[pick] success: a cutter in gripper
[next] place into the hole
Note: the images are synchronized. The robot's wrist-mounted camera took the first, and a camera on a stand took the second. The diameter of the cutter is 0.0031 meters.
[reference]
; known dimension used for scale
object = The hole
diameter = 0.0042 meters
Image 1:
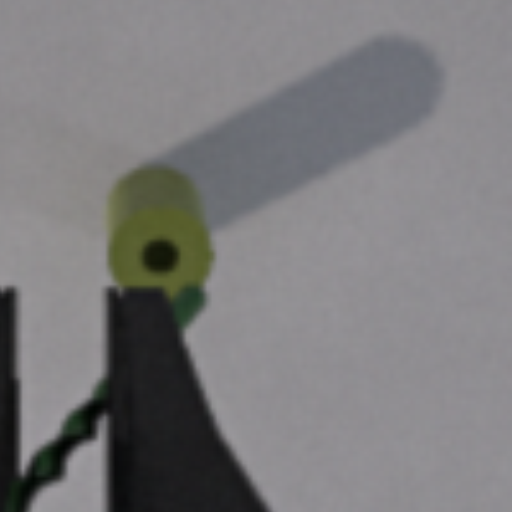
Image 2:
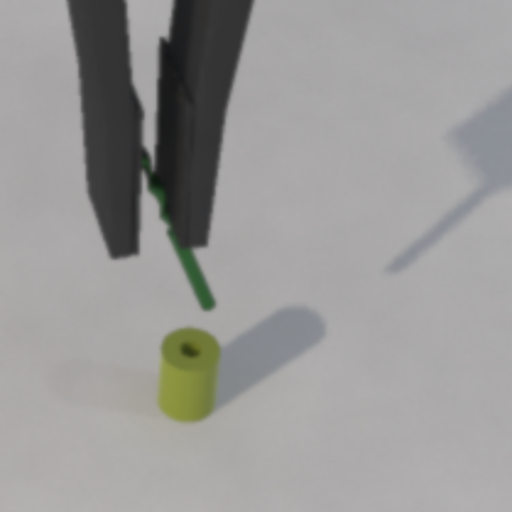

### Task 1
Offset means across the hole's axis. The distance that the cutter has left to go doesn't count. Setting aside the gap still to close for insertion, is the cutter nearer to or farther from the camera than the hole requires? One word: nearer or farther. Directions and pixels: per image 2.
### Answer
farther

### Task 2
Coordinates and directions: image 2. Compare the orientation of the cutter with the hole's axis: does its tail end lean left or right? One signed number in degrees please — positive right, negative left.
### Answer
-19

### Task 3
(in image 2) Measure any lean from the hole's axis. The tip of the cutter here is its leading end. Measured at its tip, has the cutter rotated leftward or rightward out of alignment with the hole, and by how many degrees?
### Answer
Rightward, 19°

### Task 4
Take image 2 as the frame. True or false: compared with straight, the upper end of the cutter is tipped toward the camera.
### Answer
True

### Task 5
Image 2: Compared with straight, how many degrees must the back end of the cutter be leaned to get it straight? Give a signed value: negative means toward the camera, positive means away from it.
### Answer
+5°

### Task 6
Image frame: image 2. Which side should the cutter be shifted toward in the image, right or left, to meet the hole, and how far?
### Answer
Left, 2.7 mm

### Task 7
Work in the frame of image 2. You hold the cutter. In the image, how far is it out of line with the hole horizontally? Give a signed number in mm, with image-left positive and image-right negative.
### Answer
-2.7 mm

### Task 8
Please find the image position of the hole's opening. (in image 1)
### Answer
(160, 256)

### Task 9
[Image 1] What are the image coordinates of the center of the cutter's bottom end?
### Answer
(194, 296)

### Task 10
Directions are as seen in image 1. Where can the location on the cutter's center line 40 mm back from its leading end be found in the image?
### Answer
(51, 464)

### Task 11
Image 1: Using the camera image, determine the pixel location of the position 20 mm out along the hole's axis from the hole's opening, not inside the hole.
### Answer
(170, 329)

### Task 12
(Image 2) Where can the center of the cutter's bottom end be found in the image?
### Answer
(208, 305)

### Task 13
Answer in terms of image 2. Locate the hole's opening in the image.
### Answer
(190, 349)

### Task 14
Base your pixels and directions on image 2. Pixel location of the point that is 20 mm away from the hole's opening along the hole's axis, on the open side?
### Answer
(196, 276)

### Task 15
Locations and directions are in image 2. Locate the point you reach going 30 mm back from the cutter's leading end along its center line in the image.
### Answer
(162, 202)

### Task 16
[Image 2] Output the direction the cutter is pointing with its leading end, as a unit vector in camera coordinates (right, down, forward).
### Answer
[0.36, 0.64, 0.68]

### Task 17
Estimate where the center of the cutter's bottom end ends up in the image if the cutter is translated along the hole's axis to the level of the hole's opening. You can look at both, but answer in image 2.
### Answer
(205, 347)

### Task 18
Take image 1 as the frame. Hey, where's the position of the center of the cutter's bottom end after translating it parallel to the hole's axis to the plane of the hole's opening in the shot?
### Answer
(186, 256)

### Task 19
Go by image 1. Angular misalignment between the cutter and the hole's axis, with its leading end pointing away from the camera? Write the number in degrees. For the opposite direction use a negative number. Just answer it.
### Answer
+5

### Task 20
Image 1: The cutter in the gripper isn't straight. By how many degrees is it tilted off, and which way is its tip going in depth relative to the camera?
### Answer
5°, tip away from the camera
